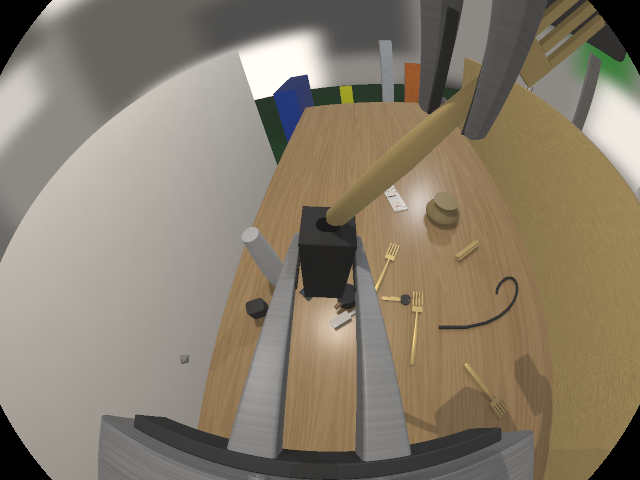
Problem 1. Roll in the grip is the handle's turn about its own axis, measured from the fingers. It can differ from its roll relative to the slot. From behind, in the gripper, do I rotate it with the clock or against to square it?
against
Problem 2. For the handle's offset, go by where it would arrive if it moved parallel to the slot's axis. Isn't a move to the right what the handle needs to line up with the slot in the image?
No
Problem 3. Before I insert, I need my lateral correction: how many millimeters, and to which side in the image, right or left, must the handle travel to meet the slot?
1.6 mm, left
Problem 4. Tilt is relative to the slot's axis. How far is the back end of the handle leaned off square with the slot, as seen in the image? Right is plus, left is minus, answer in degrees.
26°
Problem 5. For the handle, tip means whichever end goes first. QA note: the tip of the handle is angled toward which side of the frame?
Left
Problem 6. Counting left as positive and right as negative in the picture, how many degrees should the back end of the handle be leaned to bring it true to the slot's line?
26°
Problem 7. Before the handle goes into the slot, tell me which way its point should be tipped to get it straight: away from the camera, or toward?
Toward
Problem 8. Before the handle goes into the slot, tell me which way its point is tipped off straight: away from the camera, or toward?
Away
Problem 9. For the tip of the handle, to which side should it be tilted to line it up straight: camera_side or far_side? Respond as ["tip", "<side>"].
["tip", "camera_side"]
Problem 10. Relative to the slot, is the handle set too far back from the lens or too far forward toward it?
Too far back from the lens, 1.0 mm.
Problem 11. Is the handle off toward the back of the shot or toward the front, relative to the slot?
Toward the back
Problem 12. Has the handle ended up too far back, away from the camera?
Yes
